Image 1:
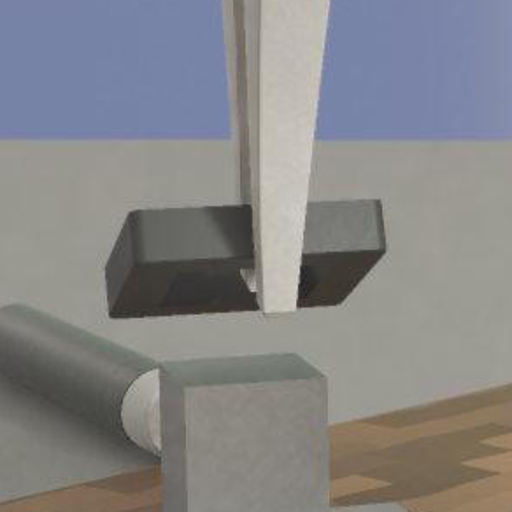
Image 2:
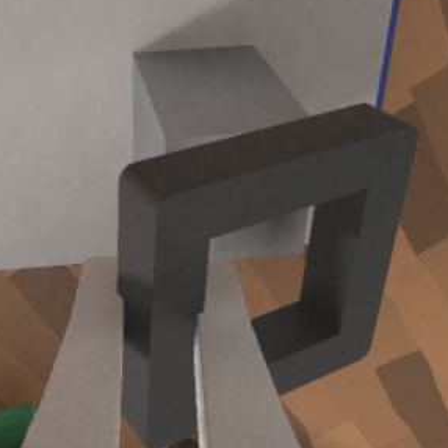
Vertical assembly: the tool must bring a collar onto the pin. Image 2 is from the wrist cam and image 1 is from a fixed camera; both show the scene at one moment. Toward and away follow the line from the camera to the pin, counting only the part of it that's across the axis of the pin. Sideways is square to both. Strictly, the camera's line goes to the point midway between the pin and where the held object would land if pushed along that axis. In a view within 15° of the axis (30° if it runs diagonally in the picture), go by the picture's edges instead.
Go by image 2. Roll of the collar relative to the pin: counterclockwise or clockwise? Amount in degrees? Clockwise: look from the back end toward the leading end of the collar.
2° clockwise

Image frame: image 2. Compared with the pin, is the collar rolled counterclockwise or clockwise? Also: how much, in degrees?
2° clockwise

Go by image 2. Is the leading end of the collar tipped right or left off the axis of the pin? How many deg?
20° left
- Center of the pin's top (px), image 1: [241, 369]
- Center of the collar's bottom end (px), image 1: [244, 286]
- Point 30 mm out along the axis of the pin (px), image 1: [237, 189]
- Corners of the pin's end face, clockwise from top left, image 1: [158, 361], [294, 352], [327, 377], [184, 387]
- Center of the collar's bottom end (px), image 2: [241, 257]
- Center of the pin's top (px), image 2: [238, 199]
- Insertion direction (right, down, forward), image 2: [-0.11, -0.48, 0.87]
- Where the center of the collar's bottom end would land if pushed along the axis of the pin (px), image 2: [216, 201]
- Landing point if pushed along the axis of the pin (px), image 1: [246, 373]
